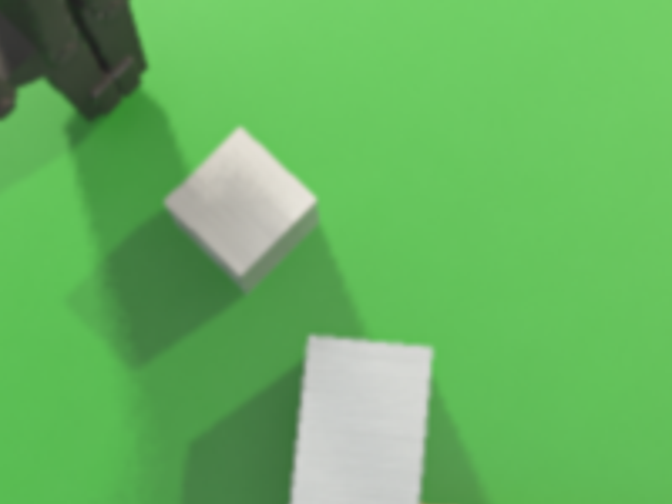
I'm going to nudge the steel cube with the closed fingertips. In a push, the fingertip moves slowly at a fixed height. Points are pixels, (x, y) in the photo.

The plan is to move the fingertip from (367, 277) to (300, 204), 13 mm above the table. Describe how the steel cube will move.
It slides, and turns counterclockwise by about 20° (seen from above).
